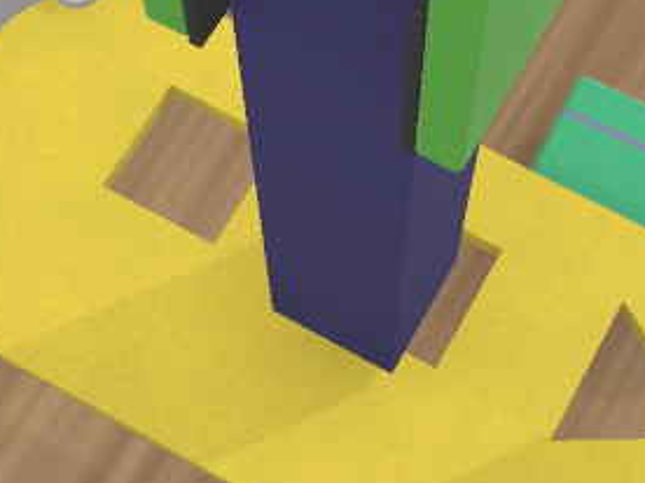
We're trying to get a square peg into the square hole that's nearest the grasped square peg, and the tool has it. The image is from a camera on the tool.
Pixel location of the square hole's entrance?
[406, 274]
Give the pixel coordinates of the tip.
[365, 287]
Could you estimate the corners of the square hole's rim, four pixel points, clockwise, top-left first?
[378, 185], [502, 249], [435, 368], [307, 300]
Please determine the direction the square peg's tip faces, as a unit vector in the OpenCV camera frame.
[-0.04, 0.36, 0.93]
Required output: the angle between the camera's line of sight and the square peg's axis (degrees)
18
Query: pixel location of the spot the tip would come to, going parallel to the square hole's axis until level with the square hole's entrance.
[365, 291]
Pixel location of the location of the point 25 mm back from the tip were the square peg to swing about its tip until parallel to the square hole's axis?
[368, 202]
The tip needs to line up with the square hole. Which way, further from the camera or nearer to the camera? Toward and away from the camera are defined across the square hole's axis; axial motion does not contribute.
Further
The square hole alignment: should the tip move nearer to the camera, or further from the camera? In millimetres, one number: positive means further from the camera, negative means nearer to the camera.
2.5
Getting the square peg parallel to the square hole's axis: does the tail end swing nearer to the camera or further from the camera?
Further
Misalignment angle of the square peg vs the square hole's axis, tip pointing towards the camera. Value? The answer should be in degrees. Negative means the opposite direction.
-2
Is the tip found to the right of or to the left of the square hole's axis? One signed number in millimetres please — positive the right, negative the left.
-4.7
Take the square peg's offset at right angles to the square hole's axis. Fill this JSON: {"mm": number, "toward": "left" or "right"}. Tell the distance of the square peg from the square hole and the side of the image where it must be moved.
{"mm": 4.7, "toward": "right"}
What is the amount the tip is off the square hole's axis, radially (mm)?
5.3
